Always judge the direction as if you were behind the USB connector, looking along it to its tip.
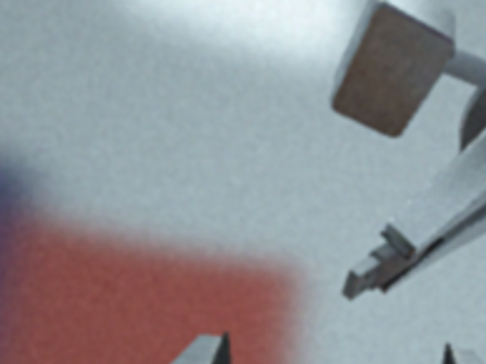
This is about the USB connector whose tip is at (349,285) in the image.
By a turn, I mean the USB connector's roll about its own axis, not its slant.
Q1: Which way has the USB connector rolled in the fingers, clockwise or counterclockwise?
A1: Clockwise
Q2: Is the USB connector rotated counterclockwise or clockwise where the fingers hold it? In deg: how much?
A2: Clockwise, 10.3°
